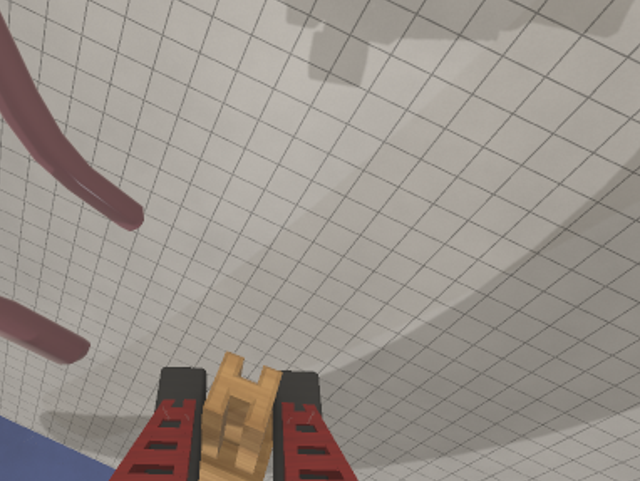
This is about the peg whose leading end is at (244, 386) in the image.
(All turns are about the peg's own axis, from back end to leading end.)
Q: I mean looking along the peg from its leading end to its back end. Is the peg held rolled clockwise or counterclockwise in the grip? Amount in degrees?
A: Clockwise, 18°
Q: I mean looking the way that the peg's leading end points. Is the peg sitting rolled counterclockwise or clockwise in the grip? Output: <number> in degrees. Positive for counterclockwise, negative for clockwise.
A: 18
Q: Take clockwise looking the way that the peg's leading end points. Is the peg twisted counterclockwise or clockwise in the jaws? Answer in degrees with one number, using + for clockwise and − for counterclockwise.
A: -18
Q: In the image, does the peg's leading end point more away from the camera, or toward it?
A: Toward
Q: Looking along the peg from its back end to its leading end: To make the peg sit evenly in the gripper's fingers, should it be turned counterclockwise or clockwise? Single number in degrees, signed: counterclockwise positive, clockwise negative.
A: -18
